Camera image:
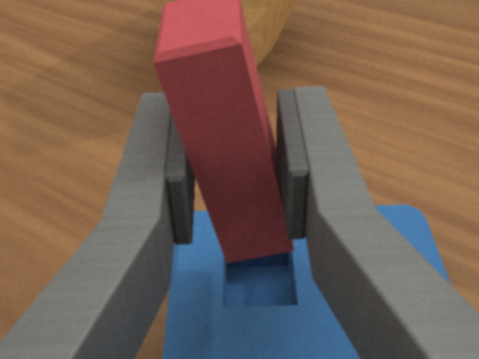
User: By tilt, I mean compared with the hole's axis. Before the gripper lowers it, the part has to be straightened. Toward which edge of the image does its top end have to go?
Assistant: Right
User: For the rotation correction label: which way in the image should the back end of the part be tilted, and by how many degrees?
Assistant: Right, 11.3°
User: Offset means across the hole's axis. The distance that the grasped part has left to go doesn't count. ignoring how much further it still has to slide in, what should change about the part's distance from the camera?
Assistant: make it farther
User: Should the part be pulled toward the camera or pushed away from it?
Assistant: pushed
